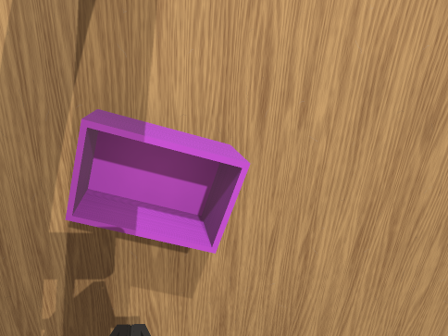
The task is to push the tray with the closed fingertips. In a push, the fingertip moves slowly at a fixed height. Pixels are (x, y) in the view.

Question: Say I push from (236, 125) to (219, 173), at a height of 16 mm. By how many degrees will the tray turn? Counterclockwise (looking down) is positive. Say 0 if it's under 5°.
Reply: -20
